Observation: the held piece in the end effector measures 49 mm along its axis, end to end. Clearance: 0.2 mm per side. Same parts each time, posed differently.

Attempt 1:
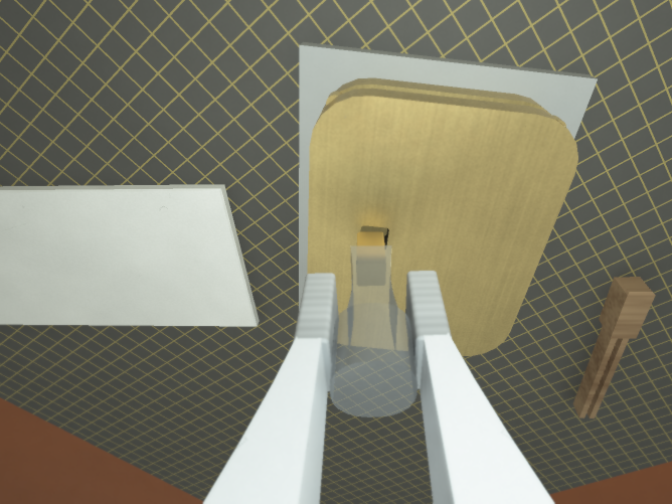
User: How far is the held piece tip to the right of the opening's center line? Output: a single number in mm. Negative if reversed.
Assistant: -1.0
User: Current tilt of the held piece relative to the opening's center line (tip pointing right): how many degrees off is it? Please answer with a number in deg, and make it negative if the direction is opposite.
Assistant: -3
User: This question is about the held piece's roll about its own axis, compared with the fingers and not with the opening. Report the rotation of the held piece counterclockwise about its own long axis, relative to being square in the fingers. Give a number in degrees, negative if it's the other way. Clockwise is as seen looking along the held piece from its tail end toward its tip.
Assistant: -1
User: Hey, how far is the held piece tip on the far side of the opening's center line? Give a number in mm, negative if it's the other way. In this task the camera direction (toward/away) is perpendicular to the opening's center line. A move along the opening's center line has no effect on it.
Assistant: 0.7
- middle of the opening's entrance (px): (374, 238)

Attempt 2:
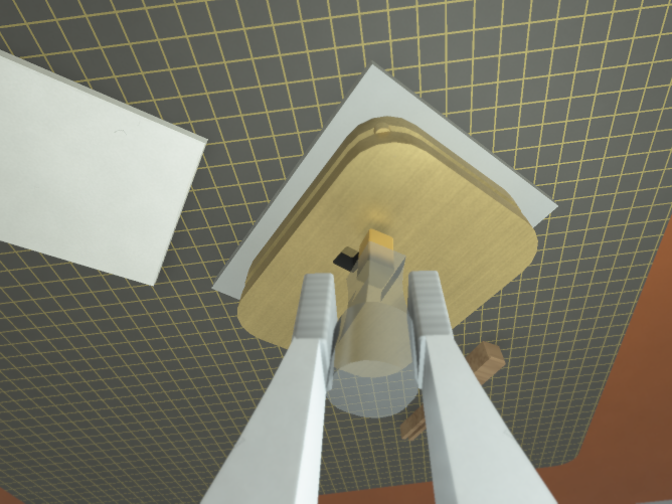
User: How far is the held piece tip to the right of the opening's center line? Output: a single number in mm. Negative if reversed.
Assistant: 8.7
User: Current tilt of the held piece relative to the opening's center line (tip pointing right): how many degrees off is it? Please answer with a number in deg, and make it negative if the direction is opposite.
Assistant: 5
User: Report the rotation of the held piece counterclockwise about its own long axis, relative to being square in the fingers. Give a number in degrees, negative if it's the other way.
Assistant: -27
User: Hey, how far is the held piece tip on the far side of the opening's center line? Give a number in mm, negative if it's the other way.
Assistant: -8.7
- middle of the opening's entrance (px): (350, 259)

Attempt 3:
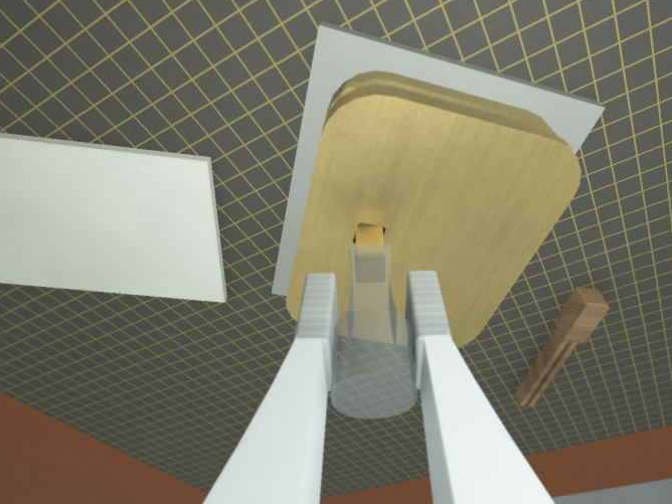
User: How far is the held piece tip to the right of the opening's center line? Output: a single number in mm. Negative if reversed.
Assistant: 0.1
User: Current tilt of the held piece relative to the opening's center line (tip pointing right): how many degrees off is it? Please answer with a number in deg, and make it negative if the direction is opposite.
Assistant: -2
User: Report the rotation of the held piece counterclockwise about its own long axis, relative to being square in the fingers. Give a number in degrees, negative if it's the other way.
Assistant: 0
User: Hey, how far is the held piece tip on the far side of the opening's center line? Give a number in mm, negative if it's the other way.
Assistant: 0.0
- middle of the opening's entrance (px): (369, 235)

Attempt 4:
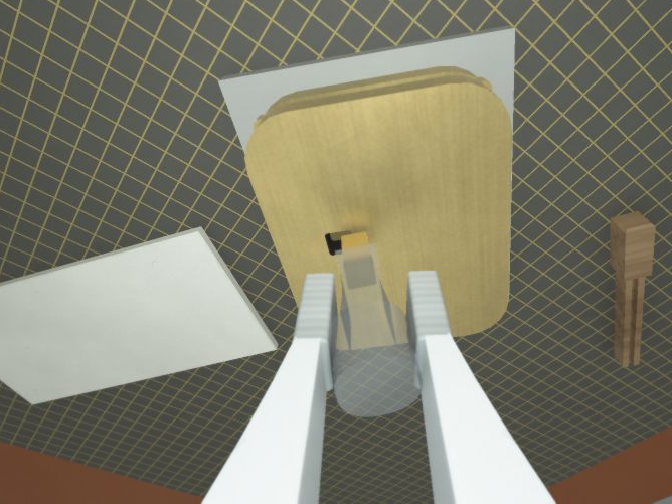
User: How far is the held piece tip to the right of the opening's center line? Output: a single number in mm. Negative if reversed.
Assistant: 4.7
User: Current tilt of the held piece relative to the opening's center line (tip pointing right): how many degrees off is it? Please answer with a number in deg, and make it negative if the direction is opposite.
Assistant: -7
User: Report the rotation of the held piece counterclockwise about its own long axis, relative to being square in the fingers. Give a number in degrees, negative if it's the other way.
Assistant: 7
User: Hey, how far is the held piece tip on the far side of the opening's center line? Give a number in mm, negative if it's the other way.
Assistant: -1.4
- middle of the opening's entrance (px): (340, 243)

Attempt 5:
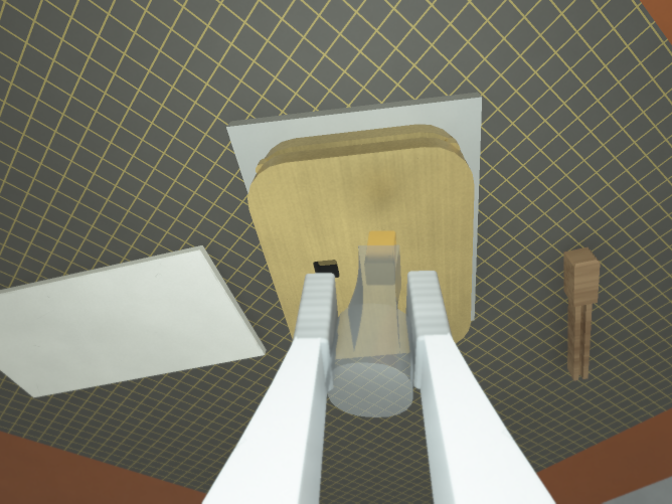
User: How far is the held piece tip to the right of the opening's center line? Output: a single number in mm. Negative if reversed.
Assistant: 18.4
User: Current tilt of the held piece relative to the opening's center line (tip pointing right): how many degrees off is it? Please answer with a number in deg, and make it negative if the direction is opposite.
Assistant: 6
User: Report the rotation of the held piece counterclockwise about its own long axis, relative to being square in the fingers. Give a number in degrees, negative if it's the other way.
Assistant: 3
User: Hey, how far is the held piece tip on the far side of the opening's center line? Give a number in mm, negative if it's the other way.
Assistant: -22.9
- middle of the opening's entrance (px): (326, 269)

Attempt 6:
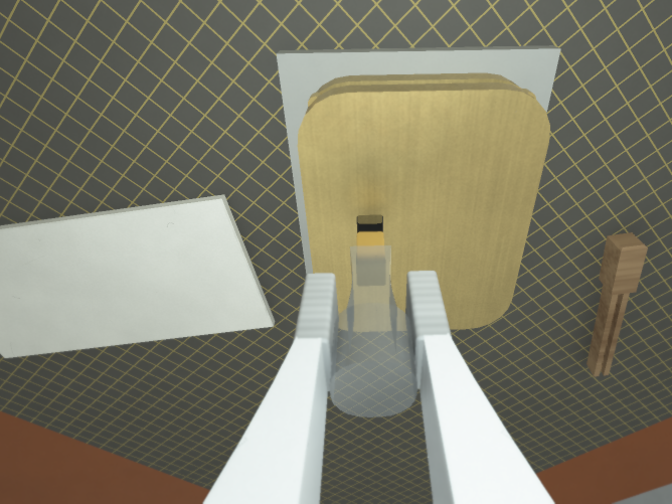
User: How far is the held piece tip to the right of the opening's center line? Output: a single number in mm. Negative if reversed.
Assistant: 0.0
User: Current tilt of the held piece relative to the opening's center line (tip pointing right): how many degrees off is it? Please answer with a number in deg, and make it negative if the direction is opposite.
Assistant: 0
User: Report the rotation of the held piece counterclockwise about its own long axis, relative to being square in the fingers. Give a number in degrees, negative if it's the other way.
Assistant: 0
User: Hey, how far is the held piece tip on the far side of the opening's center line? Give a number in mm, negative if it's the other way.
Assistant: 0.0
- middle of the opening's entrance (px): (370, 226)

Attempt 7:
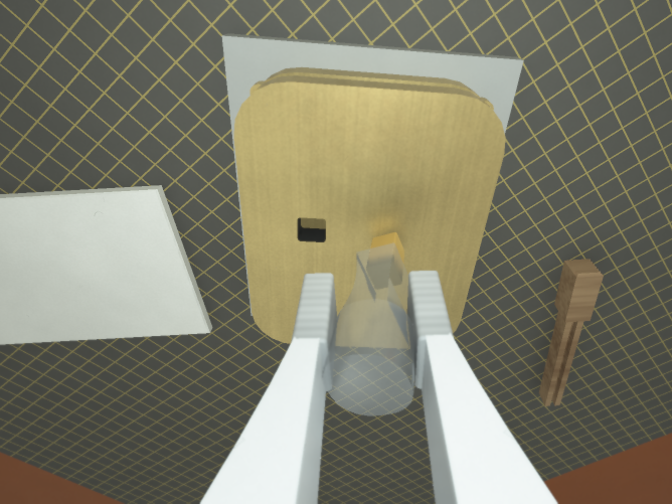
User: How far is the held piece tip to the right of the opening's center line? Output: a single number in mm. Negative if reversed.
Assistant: 23.8
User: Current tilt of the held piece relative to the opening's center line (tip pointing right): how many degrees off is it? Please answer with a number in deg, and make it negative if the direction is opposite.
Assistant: 8
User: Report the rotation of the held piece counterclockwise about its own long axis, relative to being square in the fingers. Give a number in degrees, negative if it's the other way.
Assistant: 20
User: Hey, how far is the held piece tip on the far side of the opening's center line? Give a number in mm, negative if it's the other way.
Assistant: 3.5
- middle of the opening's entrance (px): (311, 230)
